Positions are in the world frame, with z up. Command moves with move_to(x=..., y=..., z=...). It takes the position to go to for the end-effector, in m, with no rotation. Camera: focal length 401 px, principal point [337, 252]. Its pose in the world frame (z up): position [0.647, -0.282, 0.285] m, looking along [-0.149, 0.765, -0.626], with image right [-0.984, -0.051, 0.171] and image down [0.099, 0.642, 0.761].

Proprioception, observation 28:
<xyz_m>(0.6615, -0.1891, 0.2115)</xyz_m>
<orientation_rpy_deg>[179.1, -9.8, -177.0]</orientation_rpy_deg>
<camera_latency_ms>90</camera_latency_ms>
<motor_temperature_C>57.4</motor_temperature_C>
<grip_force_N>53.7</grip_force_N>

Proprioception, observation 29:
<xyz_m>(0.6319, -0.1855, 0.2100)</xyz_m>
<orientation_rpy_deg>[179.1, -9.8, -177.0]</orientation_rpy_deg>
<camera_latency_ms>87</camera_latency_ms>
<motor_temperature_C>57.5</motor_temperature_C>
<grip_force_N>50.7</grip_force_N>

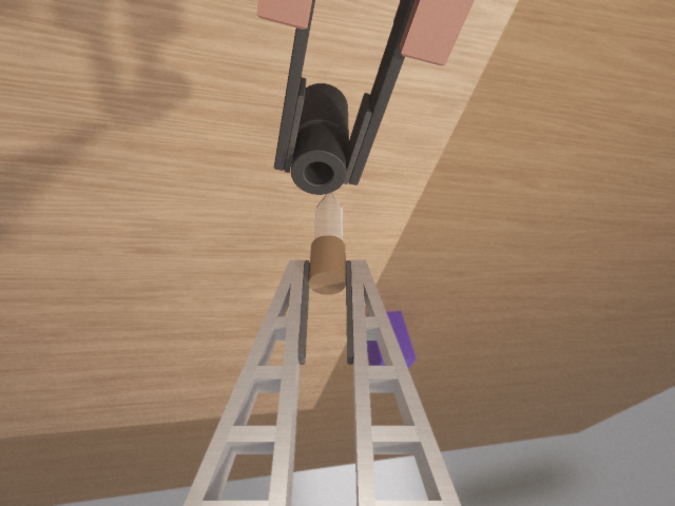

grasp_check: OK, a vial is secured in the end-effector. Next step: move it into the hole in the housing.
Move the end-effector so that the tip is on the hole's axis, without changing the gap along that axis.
move_to(x=0.6362, y=-0.1821, z=0.2093)
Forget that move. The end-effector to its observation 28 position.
move_to(x=0.6615, y=-0.1891, z=0.2115)
